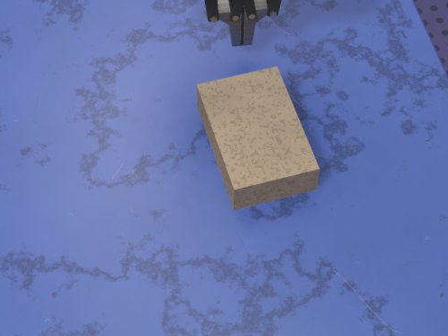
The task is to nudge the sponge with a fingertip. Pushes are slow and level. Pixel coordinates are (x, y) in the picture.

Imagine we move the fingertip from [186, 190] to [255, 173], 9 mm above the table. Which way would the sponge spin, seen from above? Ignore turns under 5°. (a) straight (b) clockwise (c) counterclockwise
c
